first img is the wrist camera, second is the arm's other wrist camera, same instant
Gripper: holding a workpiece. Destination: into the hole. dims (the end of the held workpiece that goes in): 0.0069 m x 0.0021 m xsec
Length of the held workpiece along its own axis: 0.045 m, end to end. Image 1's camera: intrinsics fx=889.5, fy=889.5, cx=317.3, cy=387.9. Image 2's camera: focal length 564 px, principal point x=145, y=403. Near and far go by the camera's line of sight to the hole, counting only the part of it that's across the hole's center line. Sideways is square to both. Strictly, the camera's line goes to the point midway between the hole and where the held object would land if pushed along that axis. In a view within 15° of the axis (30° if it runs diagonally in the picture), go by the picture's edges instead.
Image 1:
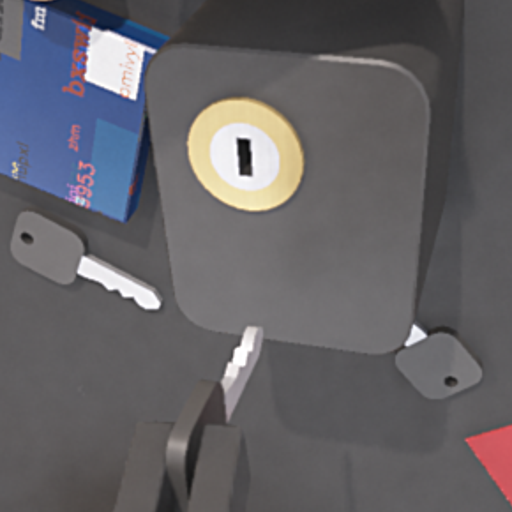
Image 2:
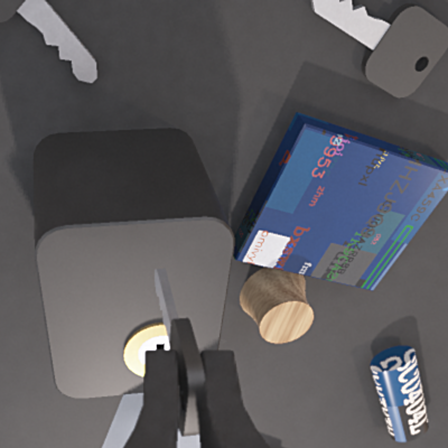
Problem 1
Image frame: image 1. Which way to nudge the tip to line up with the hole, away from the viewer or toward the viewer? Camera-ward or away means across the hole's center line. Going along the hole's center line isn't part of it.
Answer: toward

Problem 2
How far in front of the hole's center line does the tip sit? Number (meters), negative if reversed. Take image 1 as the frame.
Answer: -0.0291

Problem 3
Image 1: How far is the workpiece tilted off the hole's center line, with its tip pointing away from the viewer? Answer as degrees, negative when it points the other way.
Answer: 1

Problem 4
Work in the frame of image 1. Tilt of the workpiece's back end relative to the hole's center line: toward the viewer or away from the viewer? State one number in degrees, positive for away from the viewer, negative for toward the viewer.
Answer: -1

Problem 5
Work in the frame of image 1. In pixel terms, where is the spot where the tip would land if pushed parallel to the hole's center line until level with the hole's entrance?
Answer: x=267, y=310

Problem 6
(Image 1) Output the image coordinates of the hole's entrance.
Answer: x=244, y=157

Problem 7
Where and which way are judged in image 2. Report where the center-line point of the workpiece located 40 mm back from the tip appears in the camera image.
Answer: x=189, y=397

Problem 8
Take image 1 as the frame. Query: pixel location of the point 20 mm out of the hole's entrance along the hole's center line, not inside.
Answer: x=209, y=214

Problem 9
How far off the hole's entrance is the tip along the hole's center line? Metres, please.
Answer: 0.0071 m

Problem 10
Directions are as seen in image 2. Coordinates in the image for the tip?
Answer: x=158, y=272

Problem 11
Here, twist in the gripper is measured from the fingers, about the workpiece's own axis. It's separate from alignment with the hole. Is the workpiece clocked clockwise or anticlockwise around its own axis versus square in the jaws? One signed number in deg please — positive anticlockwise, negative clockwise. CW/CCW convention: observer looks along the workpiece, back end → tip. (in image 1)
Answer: -1

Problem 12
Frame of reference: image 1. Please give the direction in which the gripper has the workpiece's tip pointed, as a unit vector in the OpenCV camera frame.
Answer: [0.23, -0.63, 0.74]

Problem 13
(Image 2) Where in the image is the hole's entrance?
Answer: x=160, y=352

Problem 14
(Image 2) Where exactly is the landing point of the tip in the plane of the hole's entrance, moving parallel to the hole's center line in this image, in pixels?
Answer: x=154, y=256

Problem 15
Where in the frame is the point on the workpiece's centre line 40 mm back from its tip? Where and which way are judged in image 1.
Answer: x=188, y=472

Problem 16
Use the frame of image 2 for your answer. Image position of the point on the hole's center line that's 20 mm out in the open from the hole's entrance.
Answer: x=171, y=402

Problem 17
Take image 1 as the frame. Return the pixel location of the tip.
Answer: x=257, y=331
